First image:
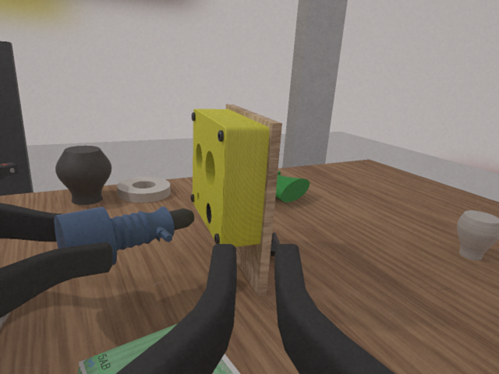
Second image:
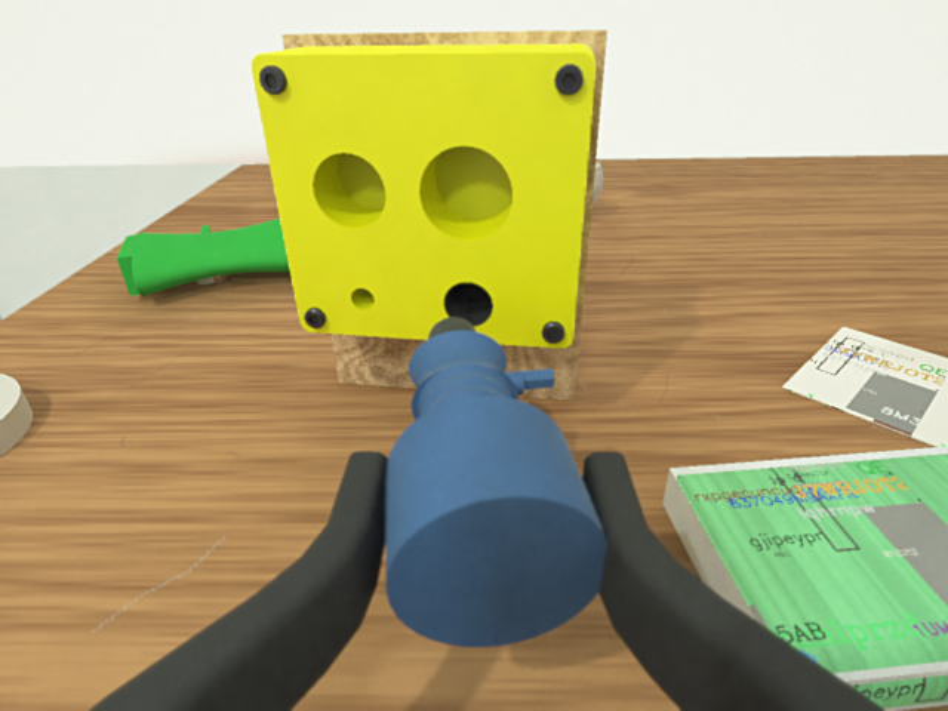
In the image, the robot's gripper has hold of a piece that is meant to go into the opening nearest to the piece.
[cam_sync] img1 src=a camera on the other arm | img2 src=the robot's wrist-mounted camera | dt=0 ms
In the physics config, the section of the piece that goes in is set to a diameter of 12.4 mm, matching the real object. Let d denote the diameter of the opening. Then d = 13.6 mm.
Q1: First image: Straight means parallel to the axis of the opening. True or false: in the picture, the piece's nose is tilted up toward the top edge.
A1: True
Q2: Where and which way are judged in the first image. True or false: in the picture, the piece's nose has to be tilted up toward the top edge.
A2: False
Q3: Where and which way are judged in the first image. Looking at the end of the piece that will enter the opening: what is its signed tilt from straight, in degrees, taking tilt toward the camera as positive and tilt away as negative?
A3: -15°
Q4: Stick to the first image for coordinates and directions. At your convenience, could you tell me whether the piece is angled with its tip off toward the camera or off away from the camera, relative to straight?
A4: Away
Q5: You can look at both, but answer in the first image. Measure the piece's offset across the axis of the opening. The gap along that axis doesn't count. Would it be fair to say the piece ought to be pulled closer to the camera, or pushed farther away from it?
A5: pulled
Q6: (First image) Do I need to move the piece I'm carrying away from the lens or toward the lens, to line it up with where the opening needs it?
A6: I need to move it toward the lens.
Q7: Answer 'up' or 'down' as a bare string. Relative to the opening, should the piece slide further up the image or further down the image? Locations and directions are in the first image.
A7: up
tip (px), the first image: (191, 216)
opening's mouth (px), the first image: (208, 213)
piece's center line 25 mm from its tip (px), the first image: (154, 224)
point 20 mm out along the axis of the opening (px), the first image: (177, 216)
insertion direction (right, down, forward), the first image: [0.93, -0.06, 0.35]
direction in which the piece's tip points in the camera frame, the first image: [0.80, -0.16, 0.58]
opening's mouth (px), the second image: (468, 305)
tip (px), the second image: (451, 330)
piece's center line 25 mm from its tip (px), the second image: (461, 384)
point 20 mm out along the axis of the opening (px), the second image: (454, 341)
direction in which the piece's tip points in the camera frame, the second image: [-0.13, -0.52, 0.85]
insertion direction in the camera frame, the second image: [0.16, -0.51, 0.85]
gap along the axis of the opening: 10.6 mm
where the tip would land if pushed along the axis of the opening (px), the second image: (458, 311)
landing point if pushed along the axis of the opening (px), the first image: (207, 214)
